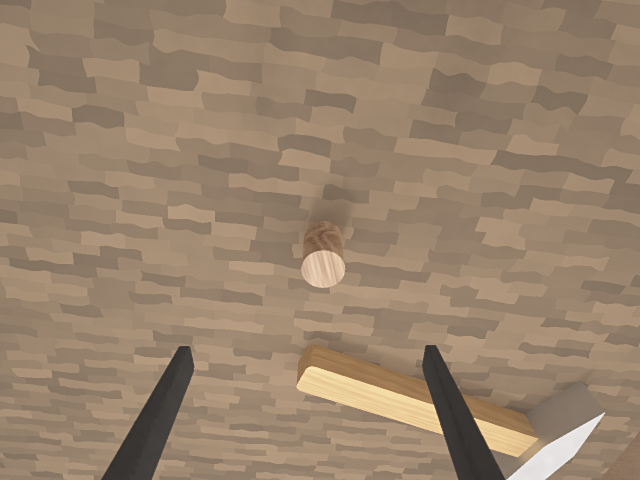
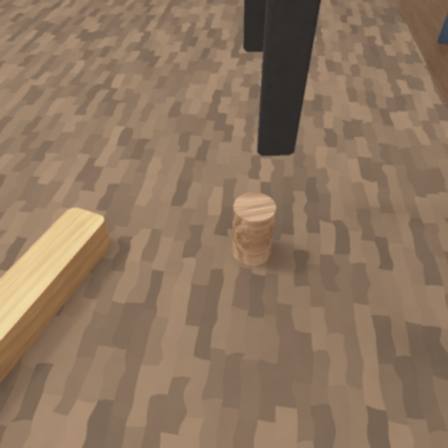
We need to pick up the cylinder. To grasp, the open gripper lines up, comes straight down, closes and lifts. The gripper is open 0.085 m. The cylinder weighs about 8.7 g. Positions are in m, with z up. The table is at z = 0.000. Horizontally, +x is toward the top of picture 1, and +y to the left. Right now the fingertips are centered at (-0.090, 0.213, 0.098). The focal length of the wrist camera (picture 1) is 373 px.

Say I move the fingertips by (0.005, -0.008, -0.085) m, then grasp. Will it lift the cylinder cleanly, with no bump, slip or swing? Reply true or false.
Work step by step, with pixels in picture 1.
Open fingertips: (250, 238) and (401, 238)
Their height above the table: 0.013 m
Way in: clear.
The fingers overlap it by 0.023 m from their tips.
Width at the pads: 0.022 m
Once gripped, the pads press on it about 5° from head-on.
Weight: about 8.7 g
Center of mass: (322, 252), 0.007 m horizontally from the middle of where it's gripped
The pads can hold that.
Answer: true

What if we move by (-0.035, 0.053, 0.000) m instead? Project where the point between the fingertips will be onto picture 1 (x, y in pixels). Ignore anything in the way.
(180, 420)

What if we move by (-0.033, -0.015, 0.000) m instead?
(347, 415)

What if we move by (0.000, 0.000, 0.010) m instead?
(307, 377)
